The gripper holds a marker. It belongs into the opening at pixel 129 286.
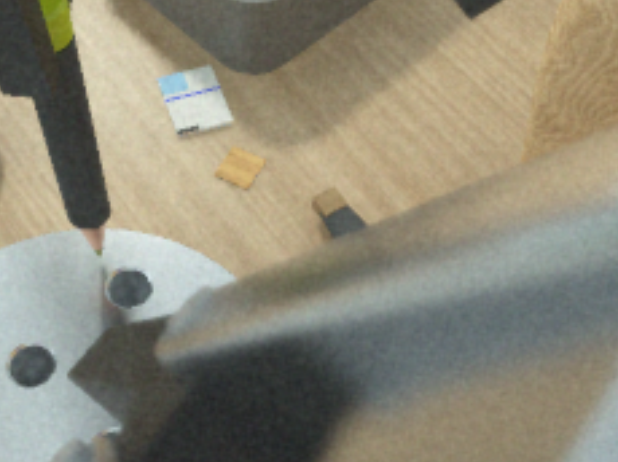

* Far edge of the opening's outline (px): [123, 269]
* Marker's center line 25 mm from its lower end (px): [89, 212]
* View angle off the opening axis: 30.3°
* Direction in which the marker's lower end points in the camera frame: [-0.03, 0.43, 0.90]
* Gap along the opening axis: 2.7 mm
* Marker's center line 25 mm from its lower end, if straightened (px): [86, 213]

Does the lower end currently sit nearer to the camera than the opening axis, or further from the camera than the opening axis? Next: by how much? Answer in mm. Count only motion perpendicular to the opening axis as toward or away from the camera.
Further, 13.4 mm

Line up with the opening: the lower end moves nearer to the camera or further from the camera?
Nearer

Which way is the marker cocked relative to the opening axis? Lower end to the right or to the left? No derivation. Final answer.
Left

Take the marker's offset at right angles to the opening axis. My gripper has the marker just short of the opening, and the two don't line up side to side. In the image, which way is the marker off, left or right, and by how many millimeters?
Left, 6.5 mm

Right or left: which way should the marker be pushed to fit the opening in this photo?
It should be pushed to the right.
